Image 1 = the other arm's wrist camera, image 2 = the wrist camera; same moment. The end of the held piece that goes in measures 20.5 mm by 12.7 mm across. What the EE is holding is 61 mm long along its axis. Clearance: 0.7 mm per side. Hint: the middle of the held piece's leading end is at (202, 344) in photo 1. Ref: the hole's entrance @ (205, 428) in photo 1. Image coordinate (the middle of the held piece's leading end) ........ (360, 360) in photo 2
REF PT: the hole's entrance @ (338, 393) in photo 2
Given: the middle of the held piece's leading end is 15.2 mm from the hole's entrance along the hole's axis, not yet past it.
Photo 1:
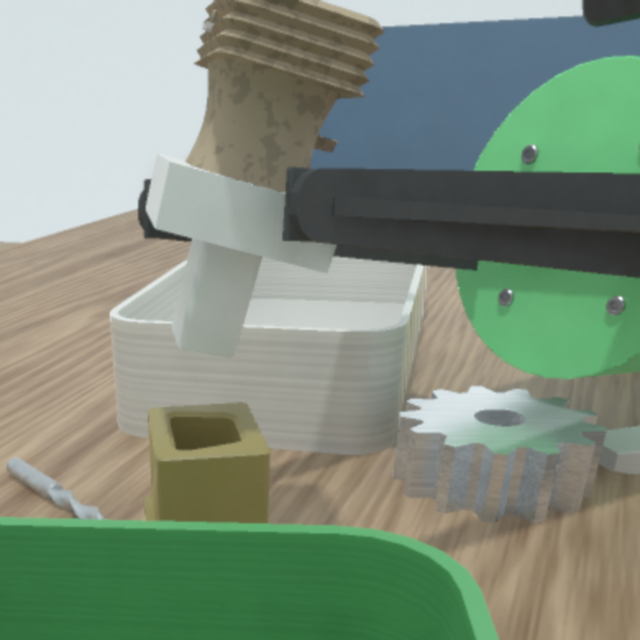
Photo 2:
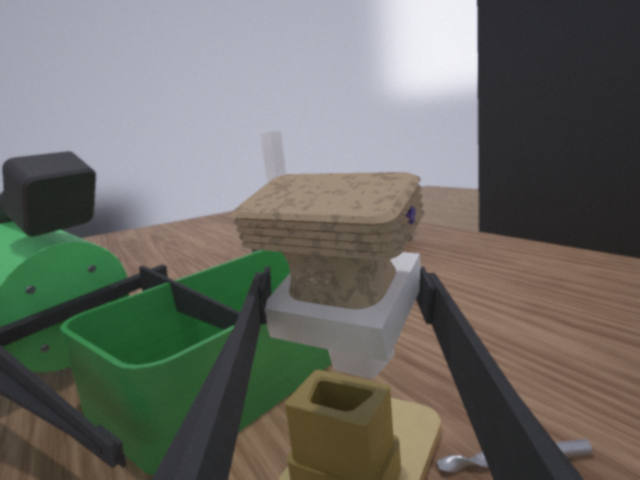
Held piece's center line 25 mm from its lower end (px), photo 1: (234, 221)
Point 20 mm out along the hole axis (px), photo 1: (203, 333)
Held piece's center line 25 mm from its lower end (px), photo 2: (346, 300)
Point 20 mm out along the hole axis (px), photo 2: (332, 341)
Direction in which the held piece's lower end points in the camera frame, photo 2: [0.21, 0.85, 0.48]
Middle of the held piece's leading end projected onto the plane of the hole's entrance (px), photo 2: (363, 401)
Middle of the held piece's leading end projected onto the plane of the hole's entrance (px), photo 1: (203, 412)

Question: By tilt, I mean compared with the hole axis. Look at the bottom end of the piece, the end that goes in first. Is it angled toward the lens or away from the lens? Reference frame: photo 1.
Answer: toward

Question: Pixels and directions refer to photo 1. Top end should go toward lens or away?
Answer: toward

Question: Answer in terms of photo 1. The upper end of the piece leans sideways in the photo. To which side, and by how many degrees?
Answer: Right, 15.8°

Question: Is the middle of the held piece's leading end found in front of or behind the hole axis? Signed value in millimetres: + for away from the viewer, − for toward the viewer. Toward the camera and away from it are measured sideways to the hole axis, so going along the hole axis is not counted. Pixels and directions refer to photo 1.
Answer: 10.1

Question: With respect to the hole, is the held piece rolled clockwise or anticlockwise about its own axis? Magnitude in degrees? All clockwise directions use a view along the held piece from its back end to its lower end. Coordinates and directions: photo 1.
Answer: 0.5 deg clockwise
